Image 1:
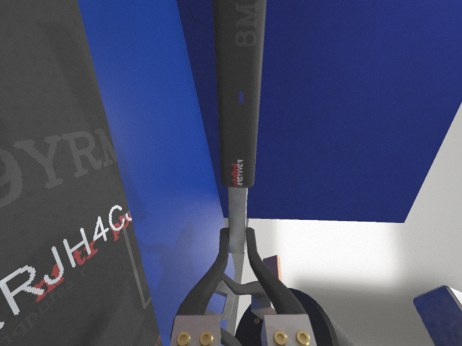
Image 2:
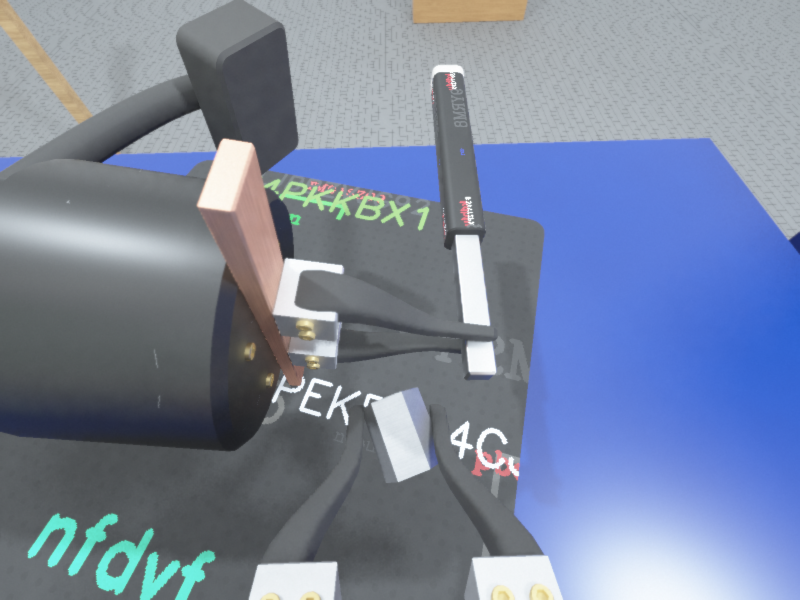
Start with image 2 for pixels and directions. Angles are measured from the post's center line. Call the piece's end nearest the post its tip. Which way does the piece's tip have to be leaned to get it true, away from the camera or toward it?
Away
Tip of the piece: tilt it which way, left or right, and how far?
19° to the right
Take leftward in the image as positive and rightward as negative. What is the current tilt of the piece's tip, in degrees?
19°
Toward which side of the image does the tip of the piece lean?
Left
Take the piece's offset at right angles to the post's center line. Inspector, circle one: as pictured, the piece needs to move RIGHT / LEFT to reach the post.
Right
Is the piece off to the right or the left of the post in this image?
The left
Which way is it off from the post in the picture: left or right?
Left
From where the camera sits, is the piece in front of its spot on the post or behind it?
behind
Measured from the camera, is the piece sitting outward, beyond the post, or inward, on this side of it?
Outward
